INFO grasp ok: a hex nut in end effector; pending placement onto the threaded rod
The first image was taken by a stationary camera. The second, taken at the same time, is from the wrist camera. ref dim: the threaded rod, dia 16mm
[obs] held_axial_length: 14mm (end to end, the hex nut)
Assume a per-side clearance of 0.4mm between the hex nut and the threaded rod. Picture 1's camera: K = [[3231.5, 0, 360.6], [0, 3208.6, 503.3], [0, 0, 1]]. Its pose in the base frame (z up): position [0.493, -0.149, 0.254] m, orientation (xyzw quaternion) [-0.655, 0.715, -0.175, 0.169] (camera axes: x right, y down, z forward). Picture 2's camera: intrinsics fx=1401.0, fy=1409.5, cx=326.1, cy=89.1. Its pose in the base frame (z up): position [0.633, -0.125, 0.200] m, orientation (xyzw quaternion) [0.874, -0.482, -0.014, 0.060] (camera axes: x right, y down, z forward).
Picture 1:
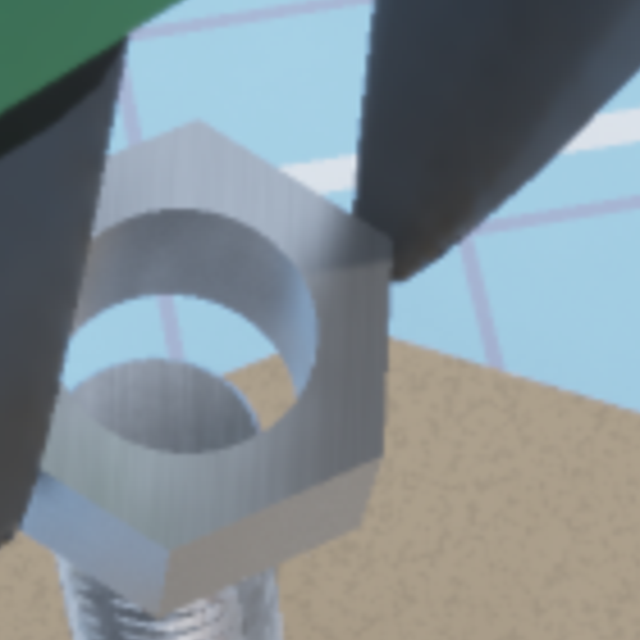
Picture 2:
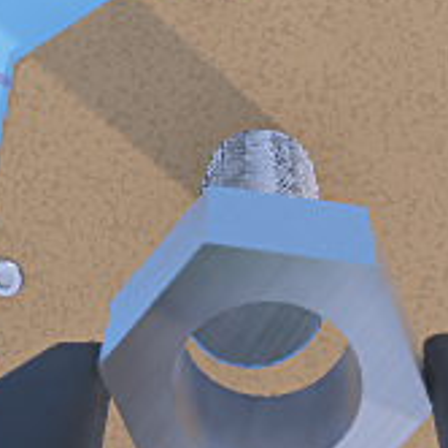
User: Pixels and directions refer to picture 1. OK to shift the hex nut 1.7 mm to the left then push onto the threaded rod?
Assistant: No. Swing the hex nut's back end 6 degrees to the left and 9 degrees away from the viewer, pivoting on its leading end. Then make that move, and guide it straight on.
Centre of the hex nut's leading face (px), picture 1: [171, 410]
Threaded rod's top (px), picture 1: [151, 450]
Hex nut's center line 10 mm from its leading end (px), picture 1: [180, 351]
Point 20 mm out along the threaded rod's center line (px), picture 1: [128, 295]
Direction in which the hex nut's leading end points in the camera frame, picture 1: [-0.11, 0.34, 0.93]
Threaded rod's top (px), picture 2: [251, 295]
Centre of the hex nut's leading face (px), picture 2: [266, 318]
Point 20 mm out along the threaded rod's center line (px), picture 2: [246, 357]
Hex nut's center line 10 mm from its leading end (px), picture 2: [267, 368]
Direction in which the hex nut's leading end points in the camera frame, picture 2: [-0.05, -0.30, 0.95]
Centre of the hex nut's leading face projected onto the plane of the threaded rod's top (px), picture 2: [266, 303]
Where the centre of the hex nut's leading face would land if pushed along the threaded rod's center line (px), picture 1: [176, 447]
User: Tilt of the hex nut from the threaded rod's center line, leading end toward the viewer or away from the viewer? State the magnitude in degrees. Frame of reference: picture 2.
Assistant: 10 degrees toward
